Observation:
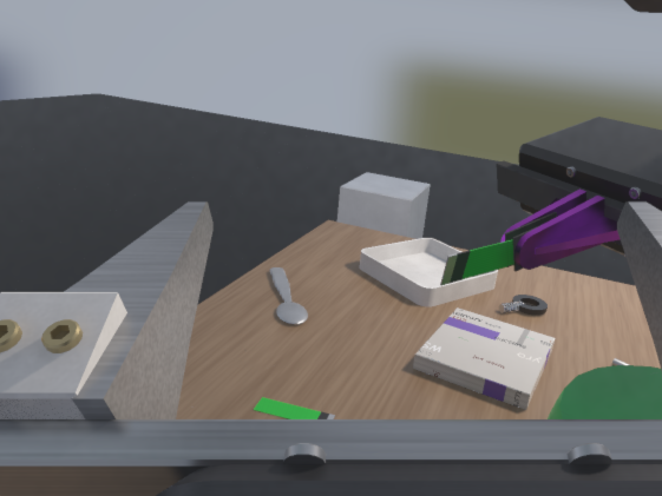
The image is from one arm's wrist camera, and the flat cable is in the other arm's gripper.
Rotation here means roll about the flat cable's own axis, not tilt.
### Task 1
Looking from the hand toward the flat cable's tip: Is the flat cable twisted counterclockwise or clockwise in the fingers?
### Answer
counterclockwise

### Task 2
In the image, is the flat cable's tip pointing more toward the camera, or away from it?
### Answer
toward
